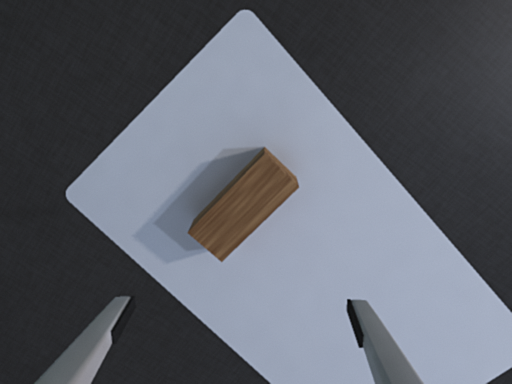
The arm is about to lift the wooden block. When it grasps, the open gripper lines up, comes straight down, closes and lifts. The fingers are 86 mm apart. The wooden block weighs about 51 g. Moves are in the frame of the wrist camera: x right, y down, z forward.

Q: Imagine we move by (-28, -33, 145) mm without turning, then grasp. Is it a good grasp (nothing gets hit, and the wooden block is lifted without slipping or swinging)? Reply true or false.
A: false

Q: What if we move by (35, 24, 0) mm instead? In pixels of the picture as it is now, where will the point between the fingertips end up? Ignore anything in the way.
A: (326, 362)

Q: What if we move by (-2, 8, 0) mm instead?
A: (236, 321)

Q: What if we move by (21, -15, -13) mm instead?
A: (294, 273)

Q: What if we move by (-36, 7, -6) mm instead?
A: (148, 324)

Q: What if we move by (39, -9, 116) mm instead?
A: (302, 243)

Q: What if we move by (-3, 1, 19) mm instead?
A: (235, 293)

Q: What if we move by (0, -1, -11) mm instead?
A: (239, 309)
